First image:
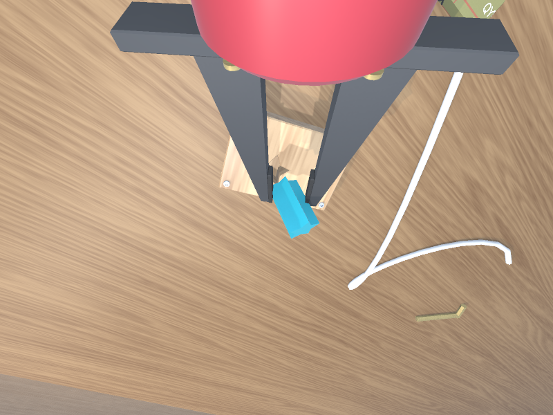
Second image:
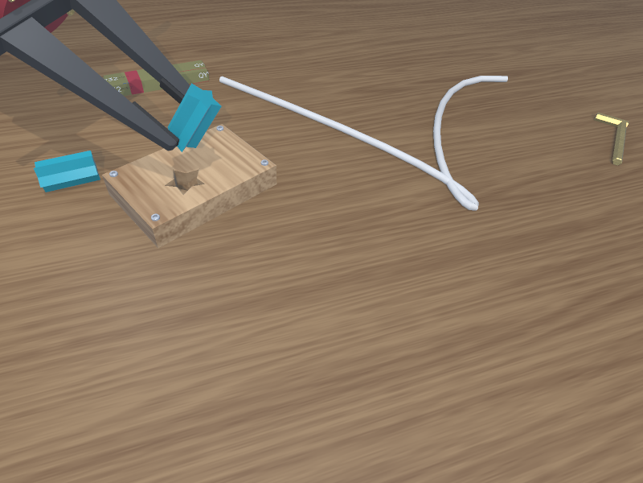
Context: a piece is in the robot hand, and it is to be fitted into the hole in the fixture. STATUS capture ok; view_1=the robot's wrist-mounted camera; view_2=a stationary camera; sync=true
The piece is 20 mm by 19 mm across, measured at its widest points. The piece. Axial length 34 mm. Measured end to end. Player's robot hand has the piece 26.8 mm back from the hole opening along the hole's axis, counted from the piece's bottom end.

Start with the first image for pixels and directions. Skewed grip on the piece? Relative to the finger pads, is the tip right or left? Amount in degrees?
left, 28 degrees
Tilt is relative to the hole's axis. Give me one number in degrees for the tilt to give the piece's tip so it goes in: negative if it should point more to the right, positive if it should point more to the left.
-12°
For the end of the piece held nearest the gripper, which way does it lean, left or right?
right
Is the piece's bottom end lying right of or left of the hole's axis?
right
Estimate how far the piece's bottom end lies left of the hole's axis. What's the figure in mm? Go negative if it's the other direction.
-4.4
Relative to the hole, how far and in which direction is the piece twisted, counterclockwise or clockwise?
It's twisted 13° counterclockwise.
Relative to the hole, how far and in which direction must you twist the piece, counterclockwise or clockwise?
Twist it 13° clockwise.
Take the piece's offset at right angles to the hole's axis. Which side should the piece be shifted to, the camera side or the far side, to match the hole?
The far side, 1.4 mm.
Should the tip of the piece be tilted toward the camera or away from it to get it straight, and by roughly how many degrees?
Away from the camera, 30°
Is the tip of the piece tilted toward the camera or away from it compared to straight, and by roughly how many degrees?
Toward the camera, 30°
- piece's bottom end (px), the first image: [281, 185]
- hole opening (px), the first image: [272, 171]
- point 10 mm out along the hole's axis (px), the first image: [273, 177]
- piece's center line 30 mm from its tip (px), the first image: [301, 224]
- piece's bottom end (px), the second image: [179, 139]
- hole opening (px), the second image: [185, 179]
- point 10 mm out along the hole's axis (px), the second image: [182, 167]
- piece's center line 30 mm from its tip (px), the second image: [201, 101]
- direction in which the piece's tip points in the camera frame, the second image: [-0.58, 0.58, 0.57]
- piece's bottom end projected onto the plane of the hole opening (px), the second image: [186, 175]
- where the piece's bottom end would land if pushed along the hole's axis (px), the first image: [277, 168]
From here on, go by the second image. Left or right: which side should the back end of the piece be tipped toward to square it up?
Left
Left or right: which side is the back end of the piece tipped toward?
Right
